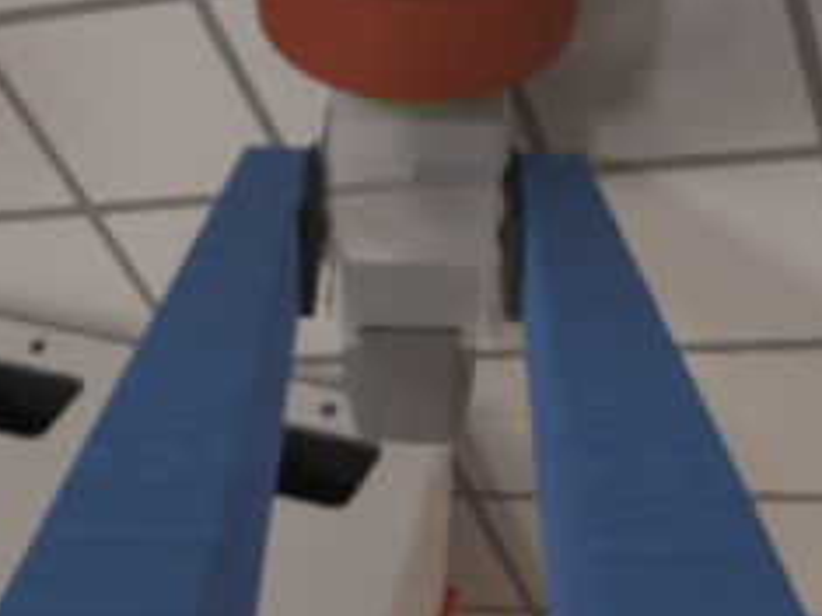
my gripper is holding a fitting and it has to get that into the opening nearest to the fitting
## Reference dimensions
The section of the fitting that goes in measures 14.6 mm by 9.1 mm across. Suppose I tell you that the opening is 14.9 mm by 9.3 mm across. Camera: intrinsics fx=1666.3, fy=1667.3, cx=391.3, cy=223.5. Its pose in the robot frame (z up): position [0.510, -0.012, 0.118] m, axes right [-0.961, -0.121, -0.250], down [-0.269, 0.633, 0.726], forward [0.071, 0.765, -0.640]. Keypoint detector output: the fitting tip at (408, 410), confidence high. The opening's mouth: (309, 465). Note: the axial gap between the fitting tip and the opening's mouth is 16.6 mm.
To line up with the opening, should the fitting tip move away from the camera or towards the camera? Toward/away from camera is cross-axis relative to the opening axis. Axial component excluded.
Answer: Away
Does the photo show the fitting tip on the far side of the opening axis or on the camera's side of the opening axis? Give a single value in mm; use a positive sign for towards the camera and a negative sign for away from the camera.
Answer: 4.0
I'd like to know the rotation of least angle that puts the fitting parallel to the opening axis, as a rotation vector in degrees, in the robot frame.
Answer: [0, 0, 0]
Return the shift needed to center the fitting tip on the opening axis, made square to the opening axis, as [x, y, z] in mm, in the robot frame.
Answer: [11.9, 1.4, -0.7]
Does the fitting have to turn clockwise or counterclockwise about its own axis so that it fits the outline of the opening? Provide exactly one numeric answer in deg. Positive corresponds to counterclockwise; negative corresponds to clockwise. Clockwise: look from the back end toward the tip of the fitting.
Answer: -13
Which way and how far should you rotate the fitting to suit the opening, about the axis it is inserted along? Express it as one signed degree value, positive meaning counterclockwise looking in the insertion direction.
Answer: -13°
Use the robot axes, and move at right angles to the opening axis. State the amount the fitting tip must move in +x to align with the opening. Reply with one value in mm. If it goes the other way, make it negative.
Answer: 11.9
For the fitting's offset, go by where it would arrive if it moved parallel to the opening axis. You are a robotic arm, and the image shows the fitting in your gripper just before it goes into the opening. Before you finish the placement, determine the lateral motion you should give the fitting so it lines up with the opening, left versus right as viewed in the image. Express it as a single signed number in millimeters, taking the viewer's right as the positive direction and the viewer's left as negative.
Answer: -11.3 mm
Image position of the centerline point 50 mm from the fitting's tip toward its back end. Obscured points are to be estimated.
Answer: (415, 82)
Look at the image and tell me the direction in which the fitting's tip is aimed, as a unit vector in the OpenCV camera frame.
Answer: [-0.01, 0.66, 0.75]
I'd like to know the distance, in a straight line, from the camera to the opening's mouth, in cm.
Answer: 20.1 cm
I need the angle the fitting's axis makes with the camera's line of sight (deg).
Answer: 35°
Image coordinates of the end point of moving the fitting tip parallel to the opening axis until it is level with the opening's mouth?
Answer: (406, 492)
